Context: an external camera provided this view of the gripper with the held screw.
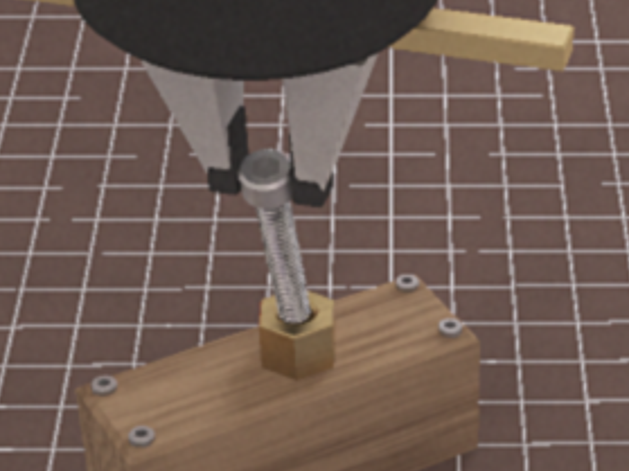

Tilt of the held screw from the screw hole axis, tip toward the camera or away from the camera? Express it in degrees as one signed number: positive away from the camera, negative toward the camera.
14

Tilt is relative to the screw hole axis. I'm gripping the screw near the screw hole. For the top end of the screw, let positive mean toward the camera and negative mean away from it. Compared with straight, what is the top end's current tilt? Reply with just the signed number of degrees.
14

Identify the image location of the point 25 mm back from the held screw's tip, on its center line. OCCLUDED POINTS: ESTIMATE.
(280, 244)

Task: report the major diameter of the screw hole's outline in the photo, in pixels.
36

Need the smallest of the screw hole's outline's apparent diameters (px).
22

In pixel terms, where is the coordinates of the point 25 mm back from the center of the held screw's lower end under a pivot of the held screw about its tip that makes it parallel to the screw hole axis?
(289, 226)

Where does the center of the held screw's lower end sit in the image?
(294, 311)

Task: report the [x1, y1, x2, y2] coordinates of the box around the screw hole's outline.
[278, 300, 314, 322]

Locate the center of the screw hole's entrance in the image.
(296, 311)

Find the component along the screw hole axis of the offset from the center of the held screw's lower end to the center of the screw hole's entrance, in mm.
1

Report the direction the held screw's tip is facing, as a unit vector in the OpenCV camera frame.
[0.04, 0.57, 0.82]

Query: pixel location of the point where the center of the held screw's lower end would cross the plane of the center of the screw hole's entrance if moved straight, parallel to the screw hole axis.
(294, 315)

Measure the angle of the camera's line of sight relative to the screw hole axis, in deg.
53

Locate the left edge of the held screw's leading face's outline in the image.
(278, 313)

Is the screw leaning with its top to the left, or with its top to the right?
Top to the left

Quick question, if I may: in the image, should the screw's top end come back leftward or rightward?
It should come back 5° rightward.
